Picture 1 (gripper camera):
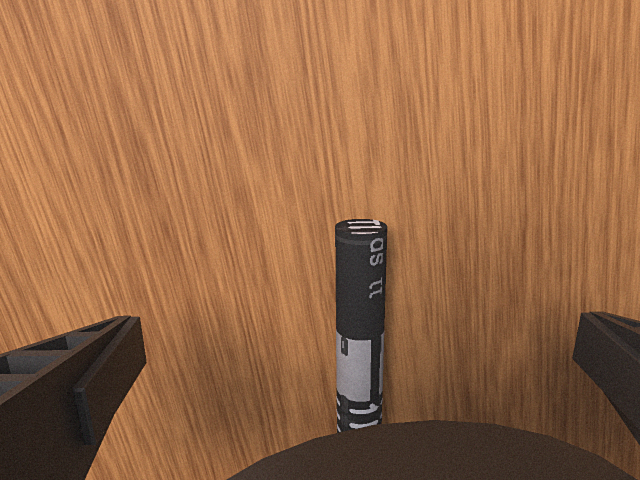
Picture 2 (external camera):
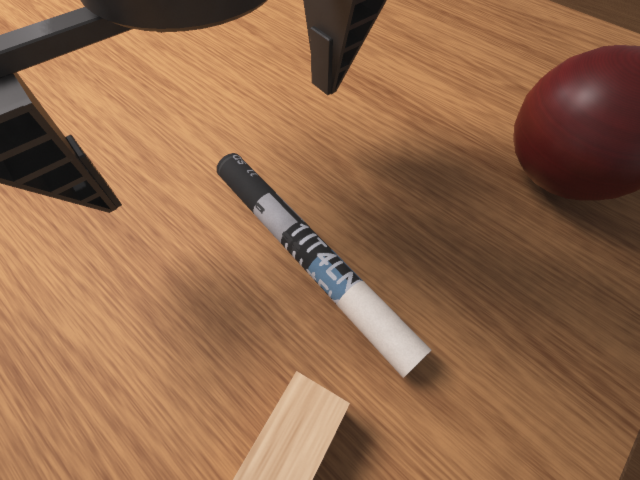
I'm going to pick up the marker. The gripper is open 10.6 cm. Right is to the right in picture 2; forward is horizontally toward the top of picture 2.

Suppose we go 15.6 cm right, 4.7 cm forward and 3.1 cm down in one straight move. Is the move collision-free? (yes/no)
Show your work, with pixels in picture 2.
Path of the gripper's tip: [228, 137] to [513, 121]
Height above the table: 4.4 cm to 1.3 cm
Nothing is in the way.
Answer: yes
